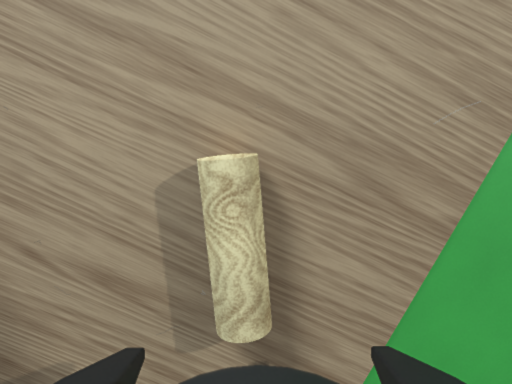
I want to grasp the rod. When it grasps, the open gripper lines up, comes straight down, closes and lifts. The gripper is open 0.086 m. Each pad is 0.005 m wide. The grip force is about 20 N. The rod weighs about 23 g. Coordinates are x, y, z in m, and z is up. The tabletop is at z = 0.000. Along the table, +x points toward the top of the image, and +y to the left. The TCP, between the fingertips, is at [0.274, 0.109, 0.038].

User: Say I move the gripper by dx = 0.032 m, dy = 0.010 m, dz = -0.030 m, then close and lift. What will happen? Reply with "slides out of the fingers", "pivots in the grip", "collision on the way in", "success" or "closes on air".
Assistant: success

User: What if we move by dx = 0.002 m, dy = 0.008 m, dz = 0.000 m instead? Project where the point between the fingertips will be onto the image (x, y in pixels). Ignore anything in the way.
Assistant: [236, 348]

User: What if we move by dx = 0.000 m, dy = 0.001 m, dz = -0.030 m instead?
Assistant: [254, 312]
